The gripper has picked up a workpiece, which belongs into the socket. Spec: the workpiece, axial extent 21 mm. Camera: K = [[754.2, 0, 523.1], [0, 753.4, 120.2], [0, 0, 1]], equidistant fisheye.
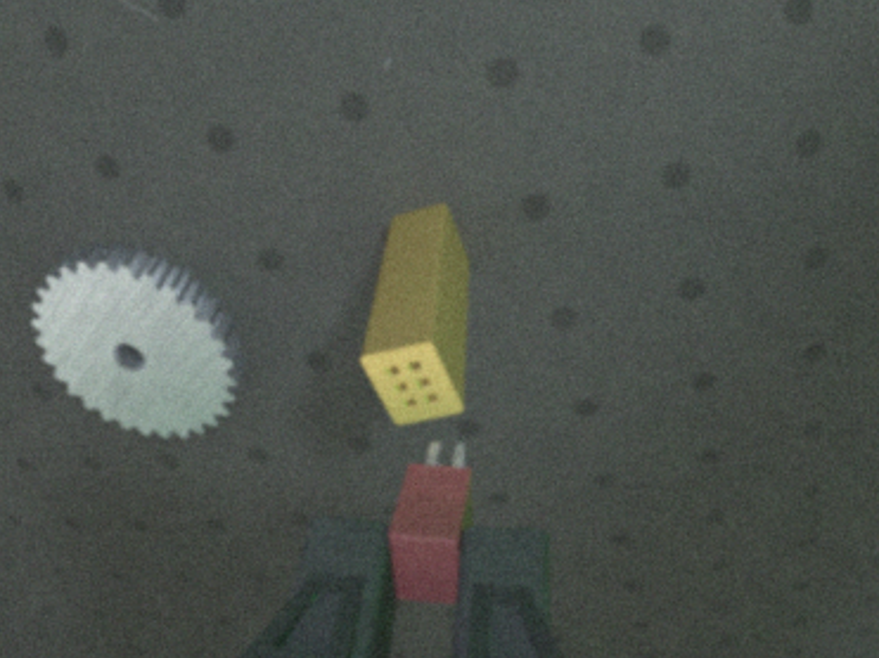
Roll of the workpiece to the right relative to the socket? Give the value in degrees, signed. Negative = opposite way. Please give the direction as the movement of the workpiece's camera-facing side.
17.3
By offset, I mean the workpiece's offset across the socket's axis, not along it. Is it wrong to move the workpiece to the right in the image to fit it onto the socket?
Yes
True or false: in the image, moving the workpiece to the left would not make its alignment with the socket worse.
True
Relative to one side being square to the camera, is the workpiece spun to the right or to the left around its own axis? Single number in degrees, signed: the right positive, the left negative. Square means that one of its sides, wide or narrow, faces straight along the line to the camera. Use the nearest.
-11.1
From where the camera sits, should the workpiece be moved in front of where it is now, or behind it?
in front
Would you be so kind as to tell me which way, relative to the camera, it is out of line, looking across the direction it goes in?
Away from the camera
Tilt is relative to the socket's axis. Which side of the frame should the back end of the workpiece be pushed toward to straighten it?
Right
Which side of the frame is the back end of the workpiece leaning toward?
Left
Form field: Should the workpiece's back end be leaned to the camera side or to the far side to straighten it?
The back end should be leaned 9.8° to the far side.
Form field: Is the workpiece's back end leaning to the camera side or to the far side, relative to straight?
The back end leans 9.8° to the camera side.
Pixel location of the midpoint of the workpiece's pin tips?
(448, 465)
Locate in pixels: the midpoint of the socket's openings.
(413, 385)
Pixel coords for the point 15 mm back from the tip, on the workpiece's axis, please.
(433, 537)
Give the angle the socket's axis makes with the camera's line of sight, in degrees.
43.0 degrees
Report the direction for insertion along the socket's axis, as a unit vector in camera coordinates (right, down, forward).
[-0.04, -0.38, 0.92]
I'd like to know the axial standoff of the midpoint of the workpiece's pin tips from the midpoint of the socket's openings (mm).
13.7 mm
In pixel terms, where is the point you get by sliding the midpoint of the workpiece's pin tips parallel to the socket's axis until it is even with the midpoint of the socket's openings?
(452, 399)
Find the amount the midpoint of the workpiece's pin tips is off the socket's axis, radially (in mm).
6.5 mm
